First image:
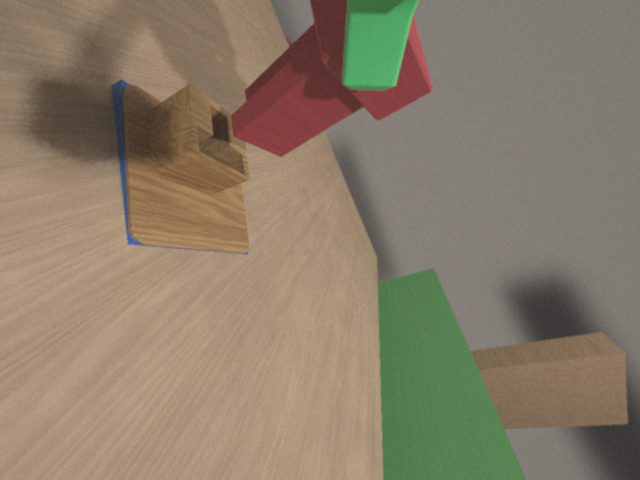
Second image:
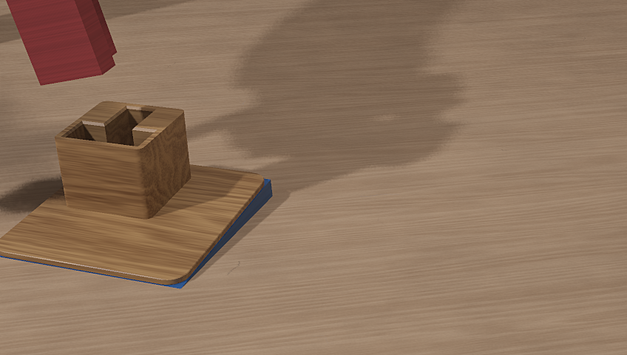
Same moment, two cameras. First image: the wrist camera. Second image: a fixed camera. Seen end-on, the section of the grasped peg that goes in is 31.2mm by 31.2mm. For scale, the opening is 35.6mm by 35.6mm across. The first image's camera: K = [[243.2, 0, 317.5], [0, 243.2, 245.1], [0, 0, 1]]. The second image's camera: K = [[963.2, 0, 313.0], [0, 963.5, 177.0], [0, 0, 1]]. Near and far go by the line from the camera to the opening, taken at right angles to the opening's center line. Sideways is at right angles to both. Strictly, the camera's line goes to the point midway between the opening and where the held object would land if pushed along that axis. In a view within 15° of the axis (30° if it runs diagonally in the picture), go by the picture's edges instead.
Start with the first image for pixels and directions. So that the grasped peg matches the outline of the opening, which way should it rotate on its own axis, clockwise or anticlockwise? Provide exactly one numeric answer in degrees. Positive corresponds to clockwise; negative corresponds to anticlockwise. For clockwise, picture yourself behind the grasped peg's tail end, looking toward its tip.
1
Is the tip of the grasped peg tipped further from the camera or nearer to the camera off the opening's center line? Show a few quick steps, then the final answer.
If it were straight, the grasped peg would be seen about 65° from end-on
It's seen about 55° from end-on
Its tail end leans 65 - 55 = 10° nearer to the camera, so its tip points further from the camera
Final answer: further
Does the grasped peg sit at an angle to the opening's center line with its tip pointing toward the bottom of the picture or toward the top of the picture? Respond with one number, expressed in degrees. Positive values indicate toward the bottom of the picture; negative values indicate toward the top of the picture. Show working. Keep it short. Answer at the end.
Tip at (255, 120)
50 mm back along its center line: (333, 57)
If it were straight, that would be at (345, 76)
The difference has a component of 21.4 px toward the top of the picture
At about 2.77 px/mm, that's 21.4 / 2.77 = 7.7 mm
Its tail end leans asin(7.7 / 50) = 9° that way, so its tip points toward the bottom of the picture
Final answer: 9
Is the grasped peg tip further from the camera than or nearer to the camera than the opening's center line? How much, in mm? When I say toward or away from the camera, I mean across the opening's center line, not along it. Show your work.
The first image: tip at (255, 120), opening at (222, 136)
The second image: tip at (90, 66), opening at (120, 123)
Let g be the gap along the axis, d the offset away from the first image's camera, and s the offset downward in the first image
s ≈ 0.2 mm
In the first image it looks 19.1 mm out along the axis: 0.84 g + 0.54 d = 19.1
In the second image it looks -9.2 mm across the axis (right is positive): 0.99 d + 0.17 s = -9.2
Solving: g = 28.7 mm, d = -9.3 mm
Final answer: nearer, 9.3 mm
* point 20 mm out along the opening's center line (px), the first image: (249, 123)
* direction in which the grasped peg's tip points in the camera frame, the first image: [-0.78, 0.22, 0.58]
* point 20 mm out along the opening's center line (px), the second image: (114, 81)
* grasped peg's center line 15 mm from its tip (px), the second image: (77, 33)
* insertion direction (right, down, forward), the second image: [0.04, 0.89, 0.46]
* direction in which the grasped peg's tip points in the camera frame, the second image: [0.26, 0.89, 0.38]
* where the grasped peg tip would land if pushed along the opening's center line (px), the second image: (99, 128)
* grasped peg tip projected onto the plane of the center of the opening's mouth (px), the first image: (215, 141)
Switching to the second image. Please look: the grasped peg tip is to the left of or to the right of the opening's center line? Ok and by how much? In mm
left, 9.2 mm
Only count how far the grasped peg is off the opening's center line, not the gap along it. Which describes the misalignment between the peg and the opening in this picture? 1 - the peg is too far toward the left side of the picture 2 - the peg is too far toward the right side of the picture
1
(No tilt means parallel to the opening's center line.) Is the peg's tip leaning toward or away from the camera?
It's leaning toward the camera.
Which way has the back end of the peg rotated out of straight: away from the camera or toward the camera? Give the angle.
Away from the camera, 7°
